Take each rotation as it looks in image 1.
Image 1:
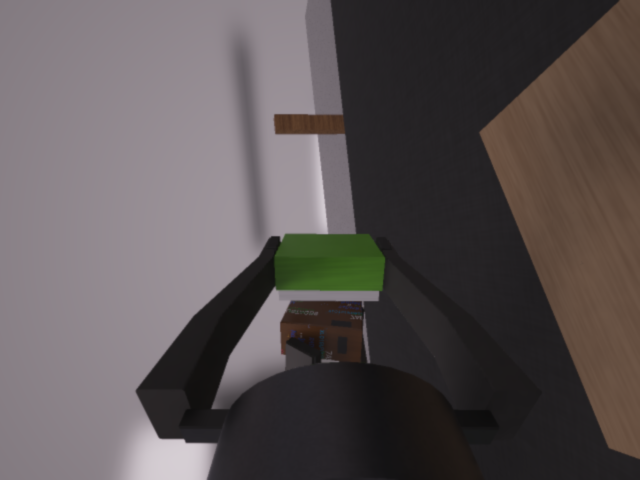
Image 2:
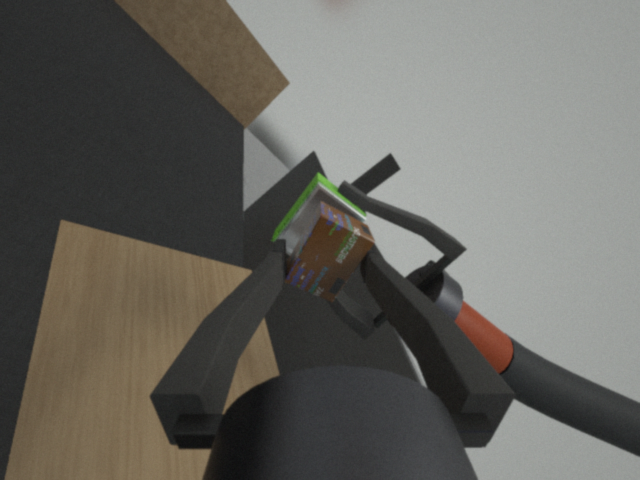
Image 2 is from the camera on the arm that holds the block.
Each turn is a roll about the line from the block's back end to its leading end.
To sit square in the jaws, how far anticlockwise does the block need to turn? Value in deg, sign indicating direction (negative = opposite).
-27.3
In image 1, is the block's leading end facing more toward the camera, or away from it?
Toward
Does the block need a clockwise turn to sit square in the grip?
Yes
